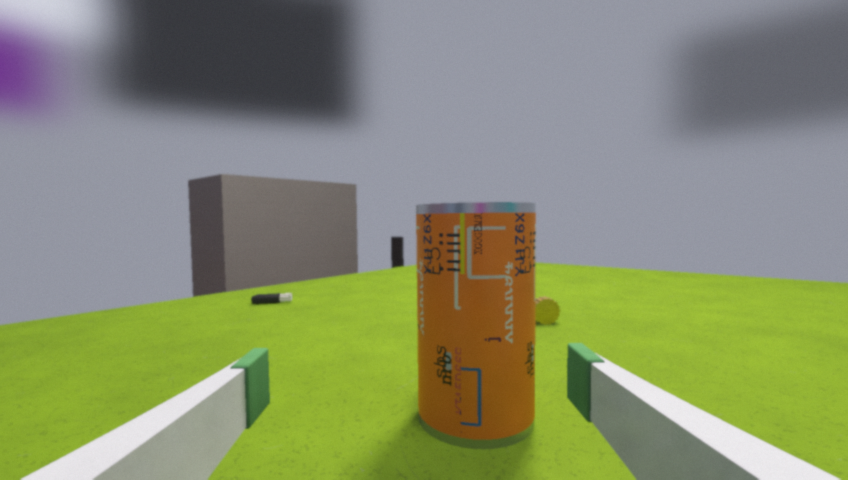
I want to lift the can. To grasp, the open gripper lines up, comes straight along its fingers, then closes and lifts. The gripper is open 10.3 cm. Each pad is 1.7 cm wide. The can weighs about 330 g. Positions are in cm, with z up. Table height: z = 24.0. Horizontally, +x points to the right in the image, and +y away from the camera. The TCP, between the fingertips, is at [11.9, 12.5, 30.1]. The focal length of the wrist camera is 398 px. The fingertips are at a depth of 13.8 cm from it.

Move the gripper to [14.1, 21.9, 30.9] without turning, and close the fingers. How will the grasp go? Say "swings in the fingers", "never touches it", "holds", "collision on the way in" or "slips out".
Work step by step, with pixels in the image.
Open fingertips: [371, 298] and [547, 295]
Their height above the table: 6.9 cm
Way in: clear.
The fingers overlap it by 3.8 cm from their tips.
Width at the pads: 6.5 cm
Once gripped, the pads press on it head-on.
Weight: about 330 g
Center of mass: [475, 312]
The pads can hold that.
Answer: holds
